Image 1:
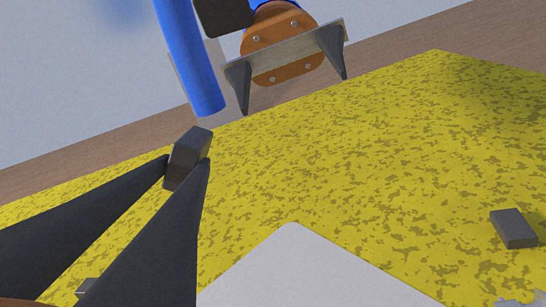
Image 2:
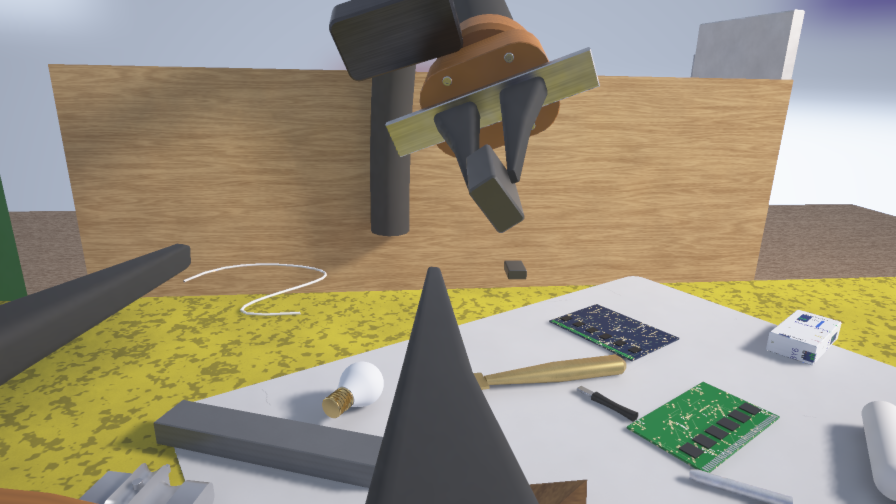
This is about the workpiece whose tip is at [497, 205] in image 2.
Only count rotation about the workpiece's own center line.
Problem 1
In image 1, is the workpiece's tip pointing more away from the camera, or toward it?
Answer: away
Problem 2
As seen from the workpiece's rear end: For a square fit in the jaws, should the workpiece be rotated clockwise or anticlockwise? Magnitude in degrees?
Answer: 14° anticlockwise
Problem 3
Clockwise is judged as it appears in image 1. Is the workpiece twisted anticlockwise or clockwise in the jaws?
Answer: clockwise
